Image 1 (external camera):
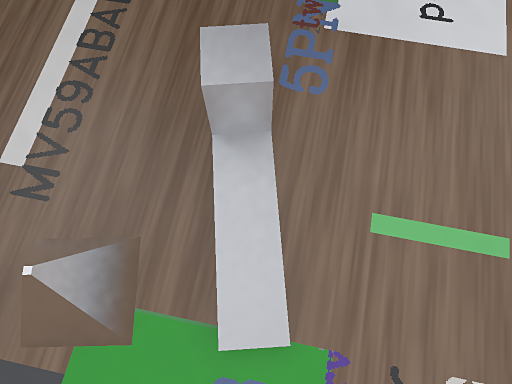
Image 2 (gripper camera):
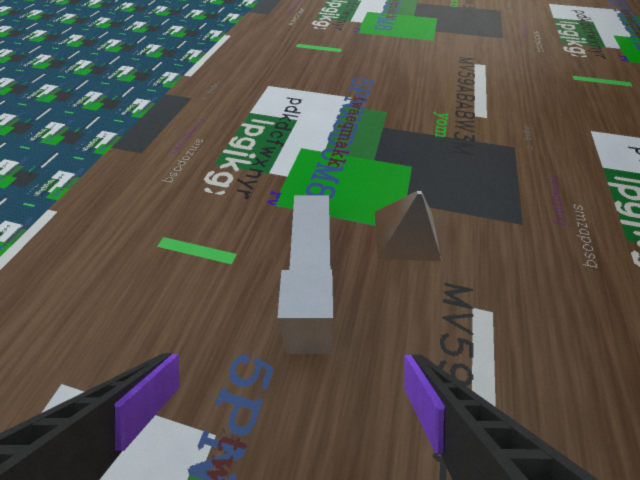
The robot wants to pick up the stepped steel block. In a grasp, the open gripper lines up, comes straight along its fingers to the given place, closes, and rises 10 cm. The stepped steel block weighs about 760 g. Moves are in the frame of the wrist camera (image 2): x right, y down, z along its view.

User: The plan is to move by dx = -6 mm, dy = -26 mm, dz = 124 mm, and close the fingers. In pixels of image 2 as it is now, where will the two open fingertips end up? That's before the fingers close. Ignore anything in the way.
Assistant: (246, 261) and (349, 261)

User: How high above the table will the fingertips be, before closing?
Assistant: 35 mm

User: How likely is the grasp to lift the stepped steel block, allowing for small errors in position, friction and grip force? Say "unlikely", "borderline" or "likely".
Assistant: borderline

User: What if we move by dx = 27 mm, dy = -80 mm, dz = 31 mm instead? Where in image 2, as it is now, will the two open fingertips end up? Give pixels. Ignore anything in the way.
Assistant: (278, 141) and (452, 140)

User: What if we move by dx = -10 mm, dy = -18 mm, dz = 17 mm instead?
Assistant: (169, 301) and (363, 301)
